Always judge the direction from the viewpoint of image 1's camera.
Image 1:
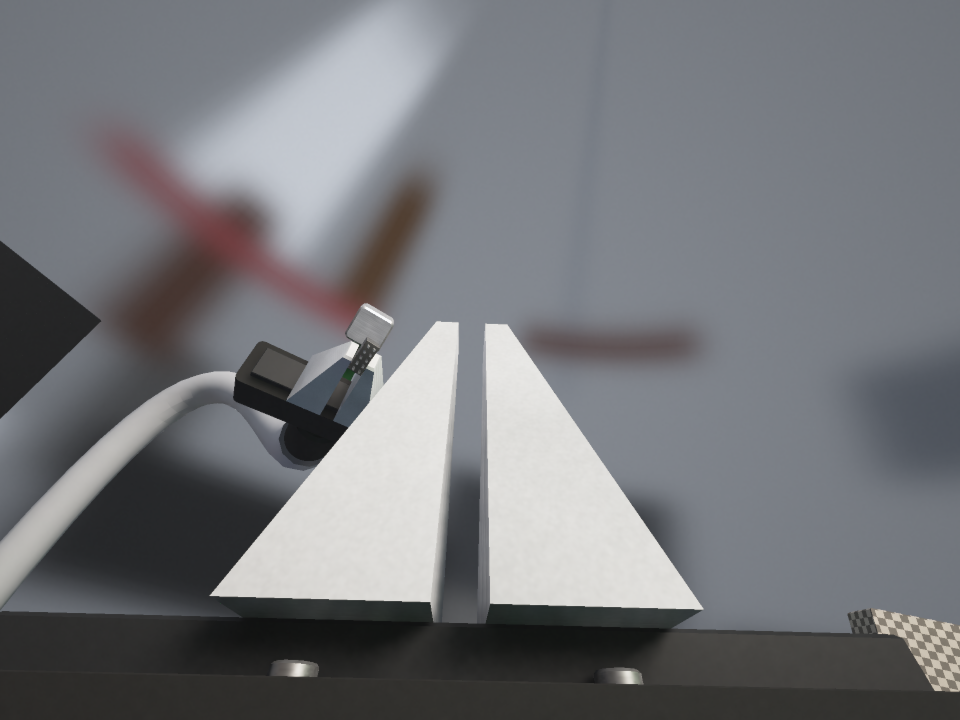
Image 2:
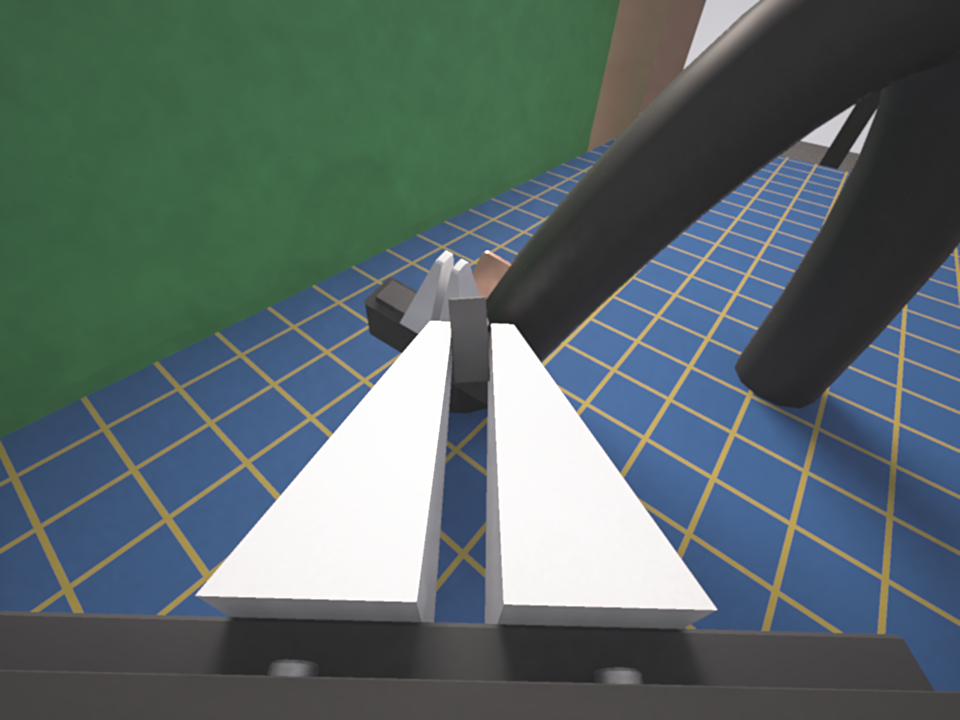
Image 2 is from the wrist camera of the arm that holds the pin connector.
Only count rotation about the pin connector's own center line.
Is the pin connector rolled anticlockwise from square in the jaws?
no

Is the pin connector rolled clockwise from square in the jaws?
yes
